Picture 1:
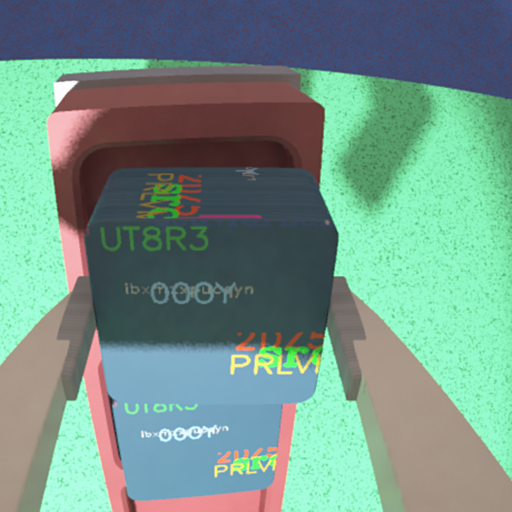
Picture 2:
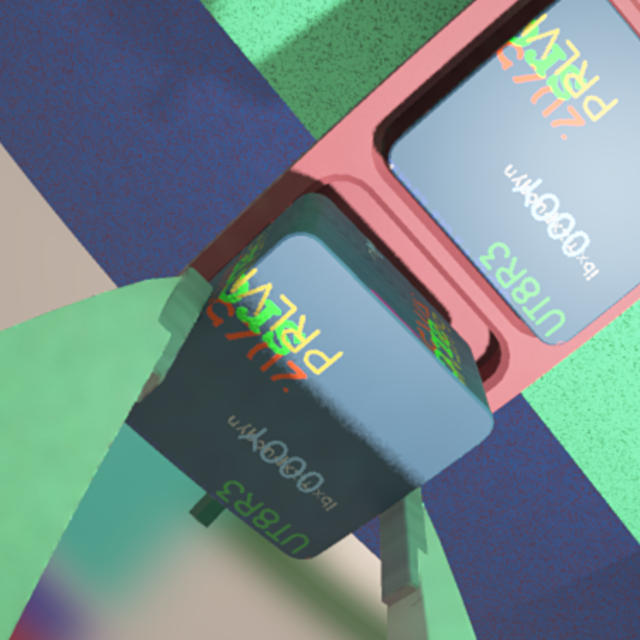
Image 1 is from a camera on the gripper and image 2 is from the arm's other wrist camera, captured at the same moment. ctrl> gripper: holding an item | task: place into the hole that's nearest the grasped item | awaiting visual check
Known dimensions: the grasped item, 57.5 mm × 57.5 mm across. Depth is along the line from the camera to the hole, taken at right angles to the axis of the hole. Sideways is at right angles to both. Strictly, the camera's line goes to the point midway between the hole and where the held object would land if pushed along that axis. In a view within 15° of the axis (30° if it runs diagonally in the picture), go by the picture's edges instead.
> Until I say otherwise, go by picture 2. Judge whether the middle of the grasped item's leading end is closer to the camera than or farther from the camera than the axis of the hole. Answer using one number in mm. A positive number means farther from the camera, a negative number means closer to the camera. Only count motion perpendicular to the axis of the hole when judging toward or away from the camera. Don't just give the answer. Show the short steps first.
Picture 2: leading end at (311, 350), hole at (335, 347)
Picture 1: leading end at (211, 258), hole at (190, 245)
Let g be the gap along the axis, d the offset away from picture 2's camera, and s the offset to the right in picture 2
s ≈ -5.1 mm
In picture 2 it looks 3.0 mm out along the axis: 0.41 g + 0.91 d + 0.03 s = 3.0
In picture 1 it looks 5.0 mm out along the axis: 0.45 g - 0.86 d + 0.22 s = 5.0
Solving: g = 10.9 mm, d = -1.4 mm
=> -1.4

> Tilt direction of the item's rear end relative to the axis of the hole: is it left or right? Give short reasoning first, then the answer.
Leading end at (311, 350)
30 mm back along its center line: (300, 416)
If it were straight, that would be at (282, 408)
The difference has a component of 20.4 px right
At about 5.04 px/mm, that's 20.4 / 5.04 = 4.0 mm
Its rear end leans asin(4.0 / 30) = 8° that way, so its leading end points left
=> right

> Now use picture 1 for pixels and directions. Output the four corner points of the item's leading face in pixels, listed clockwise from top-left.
(105, 167), (317, 167), (299, 334), (123, 334)

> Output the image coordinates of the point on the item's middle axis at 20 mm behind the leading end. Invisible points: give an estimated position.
(211, 297)

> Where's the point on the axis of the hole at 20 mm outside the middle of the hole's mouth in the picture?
(197, 277)

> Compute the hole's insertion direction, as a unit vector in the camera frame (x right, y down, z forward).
[-0.13, -0.48, 0.87]

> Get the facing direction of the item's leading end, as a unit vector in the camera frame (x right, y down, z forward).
[0.00, -0.53, 0.85]

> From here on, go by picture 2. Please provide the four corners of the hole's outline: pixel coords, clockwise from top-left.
(167, 329), (342, 167), (516, 361), (331, 494)

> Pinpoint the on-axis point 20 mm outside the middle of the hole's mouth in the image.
(321, 380)

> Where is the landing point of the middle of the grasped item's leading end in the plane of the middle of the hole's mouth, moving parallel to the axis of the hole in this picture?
(319, 334)

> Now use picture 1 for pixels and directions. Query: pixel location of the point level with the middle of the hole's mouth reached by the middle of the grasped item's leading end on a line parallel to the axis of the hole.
(207, 242)
